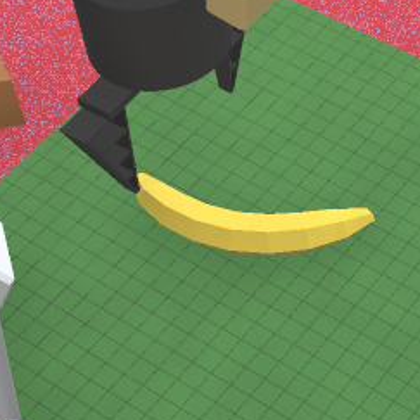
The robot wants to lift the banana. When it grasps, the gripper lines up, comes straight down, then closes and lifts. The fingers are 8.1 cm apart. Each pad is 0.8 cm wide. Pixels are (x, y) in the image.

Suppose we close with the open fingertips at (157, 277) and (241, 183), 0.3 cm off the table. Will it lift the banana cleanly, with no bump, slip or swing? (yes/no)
yes
